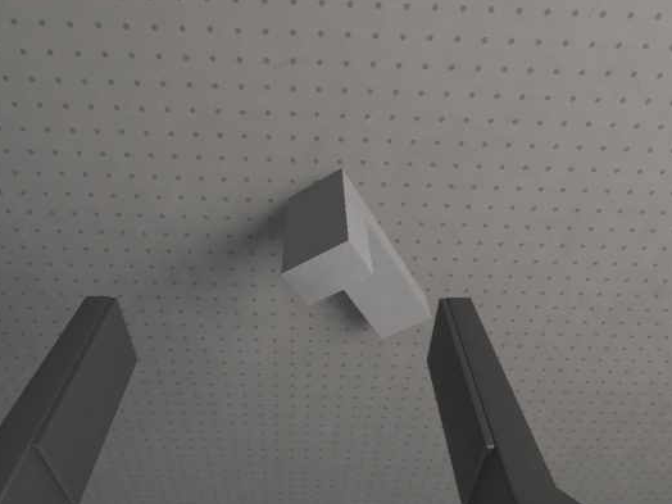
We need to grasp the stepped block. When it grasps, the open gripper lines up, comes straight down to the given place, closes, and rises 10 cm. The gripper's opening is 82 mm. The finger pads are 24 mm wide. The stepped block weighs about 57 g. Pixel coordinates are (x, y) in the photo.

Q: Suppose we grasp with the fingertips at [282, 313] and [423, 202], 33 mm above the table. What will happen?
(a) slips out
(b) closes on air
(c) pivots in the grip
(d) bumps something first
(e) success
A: e
